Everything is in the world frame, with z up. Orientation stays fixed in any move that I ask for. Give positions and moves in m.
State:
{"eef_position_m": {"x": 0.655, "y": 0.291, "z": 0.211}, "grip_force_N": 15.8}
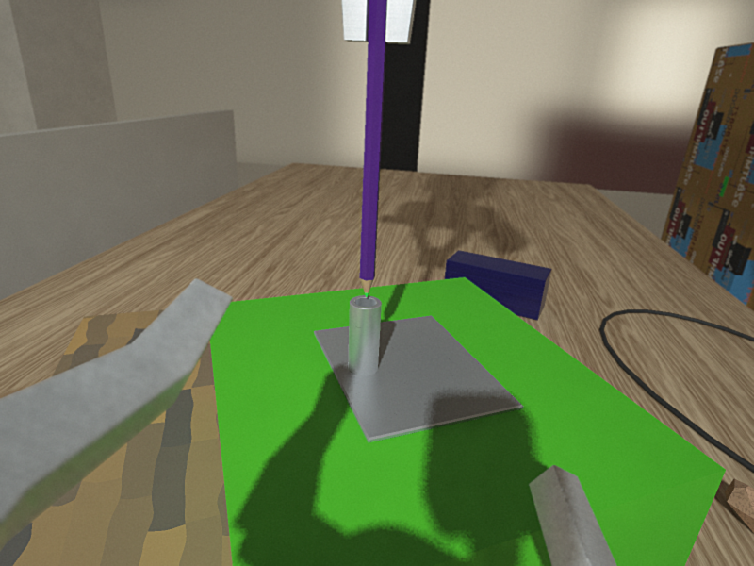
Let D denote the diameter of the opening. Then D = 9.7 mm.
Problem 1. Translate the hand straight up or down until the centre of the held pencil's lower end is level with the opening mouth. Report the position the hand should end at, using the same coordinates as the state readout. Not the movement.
{"x": 0.655, "y": 0.291, "z": 0.210}
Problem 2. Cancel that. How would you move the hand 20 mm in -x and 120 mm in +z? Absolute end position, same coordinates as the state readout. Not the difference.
{"x": 0.635, "y": 0.291, "z": 0.331}
